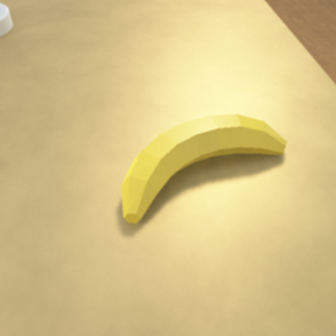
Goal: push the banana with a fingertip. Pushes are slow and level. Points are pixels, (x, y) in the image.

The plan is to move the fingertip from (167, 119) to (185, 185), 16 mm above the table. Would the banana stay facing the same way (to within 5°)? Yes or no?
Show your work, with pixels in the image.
In the image, it goes mostly down.
The center of mass is at (194, 150).
The push's line passes left of the center of mass.
Pushing down, left of the center of mass, turns it counterclockwise.
Answer: No
